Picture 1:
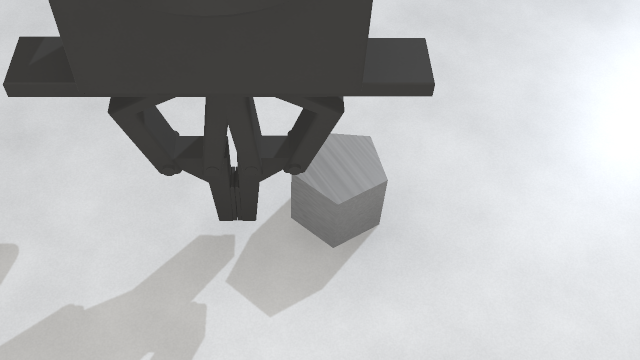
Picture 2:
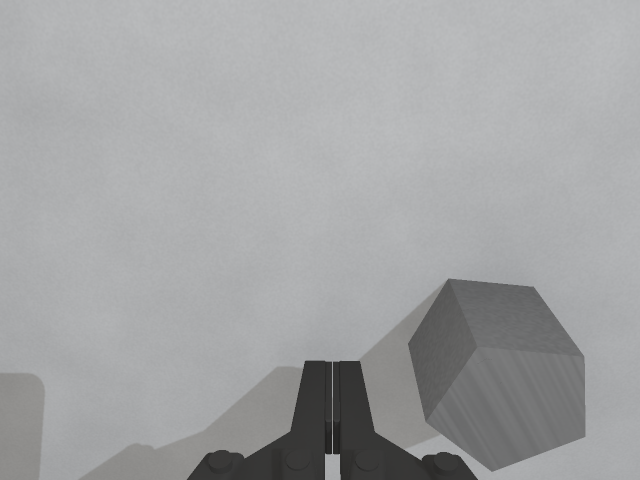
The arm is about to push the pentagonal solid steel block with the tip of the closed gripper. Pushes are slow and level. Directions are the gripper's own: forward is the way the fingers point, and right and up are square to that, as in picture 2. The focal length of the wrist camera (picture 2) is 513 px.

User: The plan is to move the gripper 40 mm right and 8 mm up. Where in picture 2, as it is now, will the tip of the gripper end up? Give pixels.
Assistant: (491, 351)

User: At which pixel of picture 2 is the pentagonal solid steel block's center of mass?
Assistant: (493, 366)

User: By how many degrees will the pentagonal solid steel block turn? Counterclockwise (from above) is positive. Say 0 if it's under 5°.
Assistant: 0

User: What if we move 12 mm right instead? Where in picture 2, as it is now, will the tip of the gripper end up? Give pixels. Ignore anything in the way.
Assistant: (377, 377)

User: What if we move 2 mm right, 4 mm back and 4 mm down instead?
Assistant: (341, 399)
